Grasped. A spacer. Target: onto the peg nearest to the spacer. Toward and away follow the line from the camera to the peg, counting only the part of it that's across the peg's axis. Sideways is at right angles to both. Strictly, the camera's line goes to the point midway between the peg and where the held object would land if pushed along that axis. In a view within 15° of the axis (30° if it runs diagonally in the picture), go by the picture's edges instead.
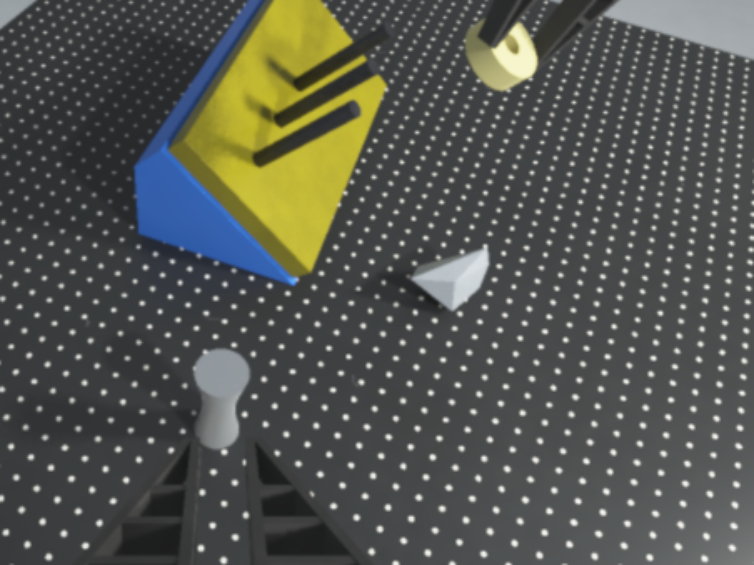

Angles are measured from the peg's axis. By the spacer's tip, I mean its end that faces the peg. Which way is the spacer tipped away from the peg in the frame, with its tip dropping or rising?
dropping
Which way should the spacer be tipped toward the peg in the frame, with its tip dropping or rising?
rising
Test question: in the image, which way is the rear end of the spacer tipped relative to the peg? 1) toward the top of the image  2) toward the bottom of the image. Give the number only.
1
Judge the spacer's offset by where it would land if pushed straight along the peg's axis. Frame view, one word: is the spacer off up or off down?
down
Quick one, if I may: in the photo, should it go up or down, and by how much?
Up, 6.9 mm
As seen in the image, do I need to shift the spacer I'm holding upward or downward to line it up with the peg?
upward
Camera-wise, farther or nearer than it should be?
Farther
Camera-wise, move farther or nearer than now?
Nearer
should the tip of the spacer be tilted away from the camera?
no
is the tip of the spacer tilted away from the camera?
yes
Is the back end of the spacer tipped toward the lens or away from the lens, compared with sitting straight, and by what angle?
Toward the lens, 8.8°
